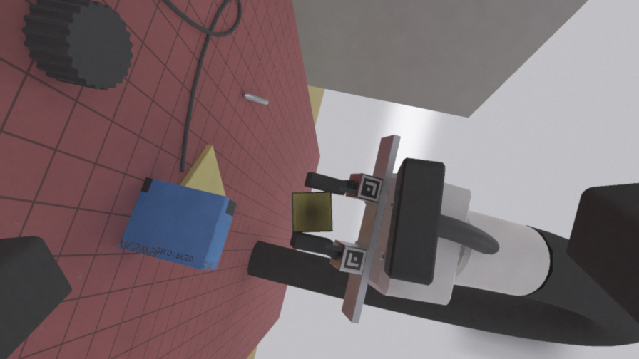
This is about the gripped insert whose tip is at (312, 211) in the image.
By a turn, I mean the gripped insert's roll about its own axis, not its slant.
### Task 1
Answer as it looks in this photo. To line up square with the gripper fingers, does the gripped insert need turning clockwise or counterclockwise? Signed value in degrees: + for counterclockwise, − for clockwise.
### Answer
-15.3
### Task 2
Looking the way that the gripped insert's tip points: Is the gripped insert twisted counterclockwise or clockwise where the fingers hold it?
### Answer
Clockwise
